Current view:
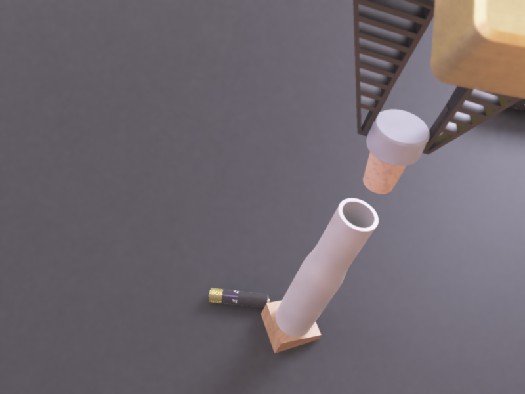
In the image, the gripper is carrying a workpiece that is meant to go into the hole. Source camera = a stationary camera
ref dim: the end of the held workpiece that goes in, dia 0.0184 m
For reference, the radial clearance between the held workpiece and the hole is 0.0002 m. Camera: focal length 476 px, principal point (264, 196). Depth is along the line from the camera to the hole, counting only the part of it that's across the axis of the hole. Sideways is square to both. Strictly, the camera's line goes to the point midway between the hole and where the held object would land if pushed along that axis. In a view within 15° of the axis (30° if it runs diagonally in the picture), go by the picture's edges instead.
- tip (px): (378, 182)
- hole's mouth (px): (358, 214)
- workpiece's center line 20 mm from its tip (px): (390, 153)
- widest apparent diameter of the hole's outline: 35 px
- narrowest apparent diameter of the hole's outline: 23 px
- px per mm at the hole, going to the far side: 1.2
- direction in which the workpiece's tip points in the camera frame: [-0.12, 0.67, 0.73]
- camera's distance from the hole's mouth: 26.3 cm
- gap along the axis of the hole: 25 mm
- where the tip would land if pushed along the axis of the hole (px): (358, 214)
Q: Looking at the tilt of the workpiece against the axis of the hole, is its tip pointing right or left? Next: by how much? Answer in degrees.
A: 6 degrees right
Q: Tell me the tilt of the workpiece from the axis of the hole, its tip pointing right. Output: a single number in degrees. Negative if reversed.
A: 6
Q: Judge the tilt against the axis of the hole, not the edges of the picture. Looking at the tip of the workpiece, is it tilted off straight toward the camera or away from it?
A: Away
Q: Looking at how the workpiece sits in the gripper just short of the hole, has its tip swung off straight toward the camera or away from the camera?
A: Its tip has swung 4° away from the camera.
